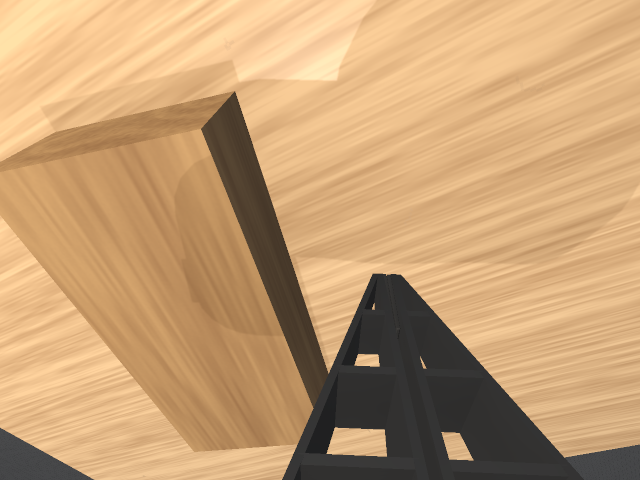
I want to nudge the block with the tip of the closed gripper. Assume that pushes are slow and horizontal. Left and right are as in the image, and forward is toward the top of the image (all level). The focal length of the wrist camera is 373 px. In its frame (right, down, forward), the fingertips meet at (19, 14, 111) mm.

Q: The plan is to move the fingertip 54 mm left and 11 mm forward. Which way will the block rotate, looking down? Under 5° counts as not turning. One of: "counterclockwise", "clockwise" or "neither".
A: counterclockwise

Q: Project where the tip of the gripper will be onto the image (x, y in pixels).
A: (198, 253)
